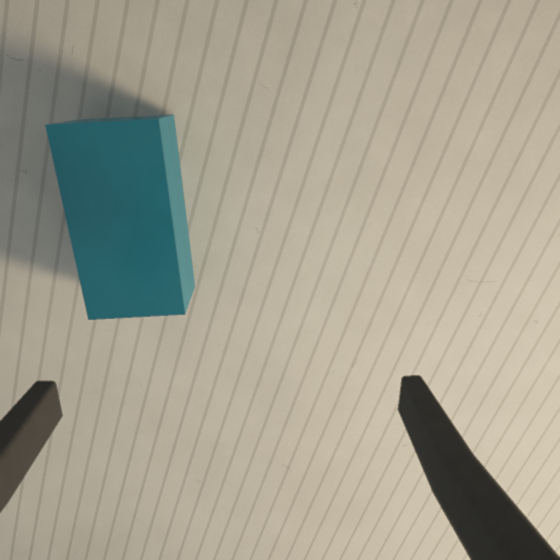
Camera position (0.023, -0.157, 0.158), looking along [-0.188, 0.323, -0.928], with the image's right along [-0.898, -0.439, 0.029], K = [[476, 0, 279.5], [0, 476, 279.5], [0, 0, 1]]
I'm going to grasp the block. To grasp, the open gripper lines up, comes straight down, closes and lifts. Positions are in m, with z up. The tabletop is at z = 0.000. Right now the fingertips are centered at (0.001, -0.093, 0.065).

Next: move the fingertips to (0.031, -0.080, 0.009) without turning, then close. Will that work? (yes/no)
yes
